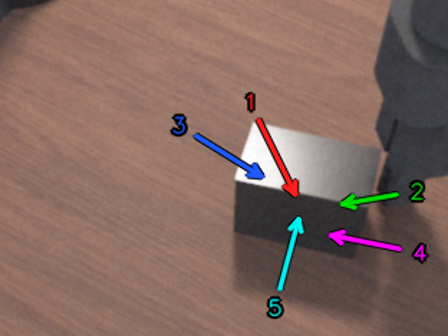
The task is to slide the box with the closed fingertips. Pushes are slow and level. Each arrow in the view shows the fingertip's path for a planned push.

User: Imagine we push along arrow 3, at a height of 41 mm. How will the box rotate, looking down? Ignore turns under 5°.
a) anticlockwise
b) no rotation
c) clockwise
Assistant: a
